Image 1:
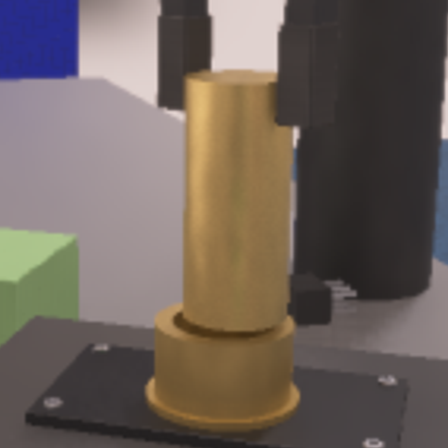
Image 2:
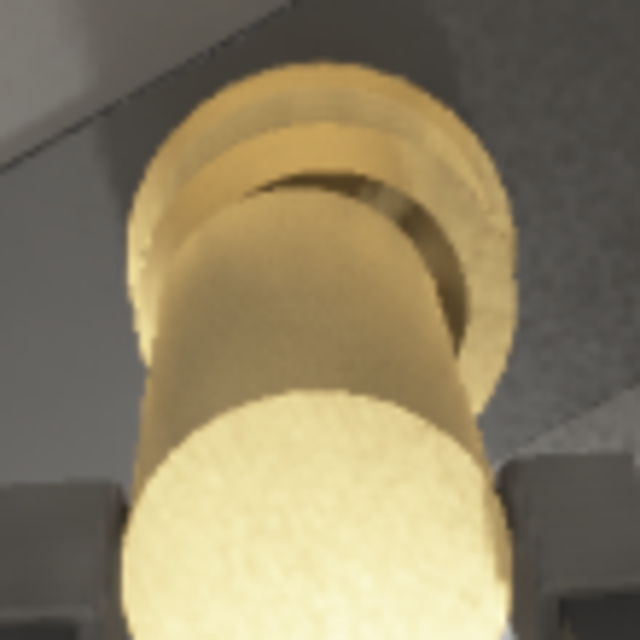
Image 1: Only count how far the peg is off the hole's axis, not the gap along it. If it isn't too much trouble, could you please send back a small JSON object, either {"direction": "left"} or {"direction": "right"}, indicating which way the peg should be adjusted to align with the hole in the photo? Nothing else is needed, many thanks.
{"direction": "left"}

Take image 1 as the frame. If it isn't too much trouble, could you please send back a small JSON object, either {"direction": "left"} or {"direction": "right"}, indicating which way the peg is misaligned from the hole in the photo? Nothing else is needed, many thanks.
{"direction": "right"}

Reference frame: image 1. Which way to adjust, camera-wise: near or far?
Far.

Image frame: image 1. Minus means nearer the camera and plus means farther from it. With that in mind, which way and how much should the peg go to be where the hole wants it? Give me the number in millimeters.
+1 mm
